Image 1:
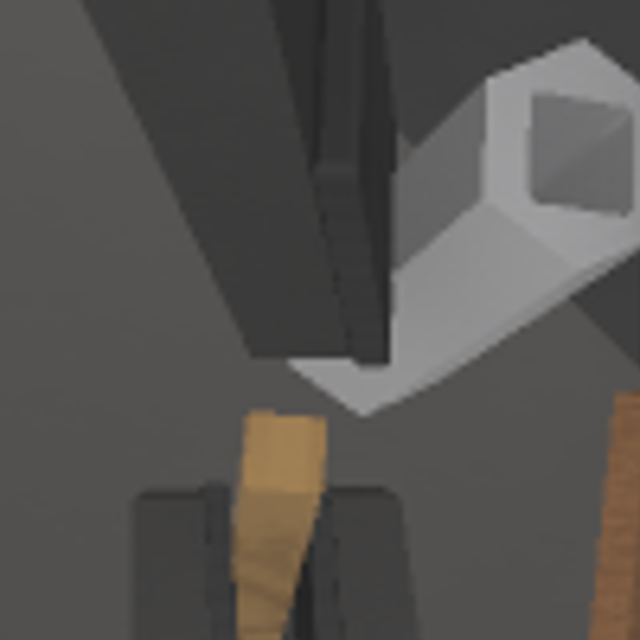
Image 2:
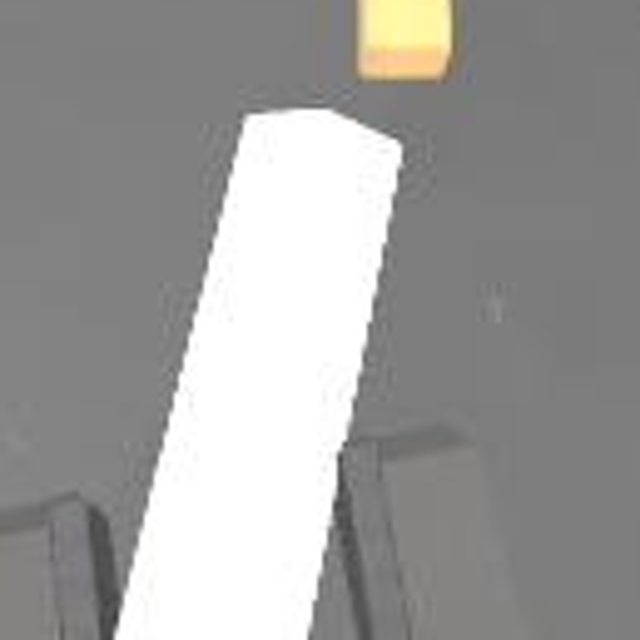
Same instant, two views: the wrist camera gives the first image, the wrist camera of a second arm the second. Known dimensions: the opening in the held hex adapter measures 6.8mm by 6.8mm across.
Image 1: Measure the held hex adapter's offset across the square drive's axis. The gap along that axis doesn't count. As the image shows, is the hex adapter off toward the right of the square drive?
Yes
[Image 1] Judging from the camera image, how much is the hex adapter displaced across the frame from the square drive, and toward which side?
4 mm toward the right
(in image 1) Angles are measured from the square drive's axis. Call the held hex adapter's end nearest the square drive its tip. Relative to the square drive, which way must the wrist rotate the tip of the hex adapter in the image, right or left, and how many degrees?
Right, 13 degrees
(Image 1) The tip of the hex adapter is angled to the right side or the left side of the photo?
It is angled to the left side.
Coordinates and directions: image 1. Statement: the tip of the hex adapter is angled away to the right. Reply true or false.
false
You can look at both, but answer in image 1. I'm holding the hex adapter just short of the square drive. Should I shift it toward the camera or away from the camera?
I should shift it toward the camera.
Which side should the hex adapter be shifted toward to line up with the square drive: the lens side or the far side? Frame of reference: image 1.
the lens side
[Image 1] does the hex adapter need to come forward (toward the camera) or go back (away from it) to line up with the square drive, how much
forward, 10 mm
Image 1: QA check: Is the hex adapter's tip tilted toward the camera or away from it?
The tip is tilted 4° away from the camera.
